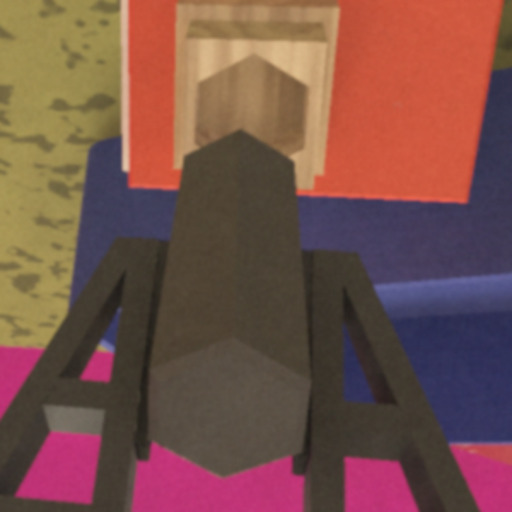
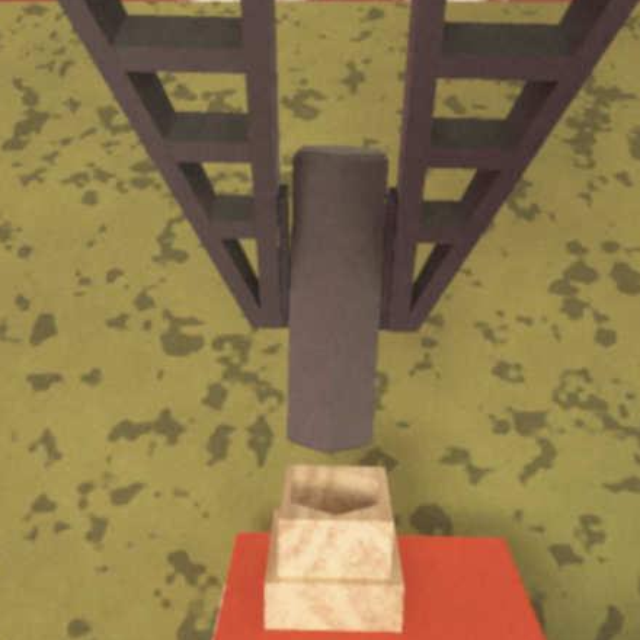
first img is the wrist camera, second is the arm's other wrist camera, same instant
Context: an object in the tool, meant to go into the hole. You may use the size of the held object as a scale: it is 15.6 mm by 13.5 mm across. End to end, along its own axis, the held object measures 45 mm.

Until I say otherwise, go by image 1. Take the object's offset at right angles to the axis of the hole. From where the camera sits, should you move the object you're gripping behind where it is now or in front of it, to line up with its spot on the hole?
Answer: In front

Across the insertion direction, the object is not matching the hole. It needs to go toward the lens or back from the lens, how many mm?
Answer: Toward the lens, 4.6 mm.

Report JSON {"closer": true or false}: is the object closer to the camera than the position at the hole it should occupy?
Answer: {"closer": false}

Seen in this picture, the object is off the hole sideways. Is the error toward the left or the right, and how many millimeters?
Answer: Toward the left, 1.2 mm

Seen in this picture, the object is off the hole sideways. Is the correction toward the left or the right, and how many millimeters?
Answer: Toward the right, 1.2 mm

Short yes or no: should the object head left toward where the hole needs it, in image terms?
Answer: No

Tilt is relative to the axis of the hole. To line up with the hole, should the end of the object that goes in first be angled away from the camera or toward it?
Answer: away
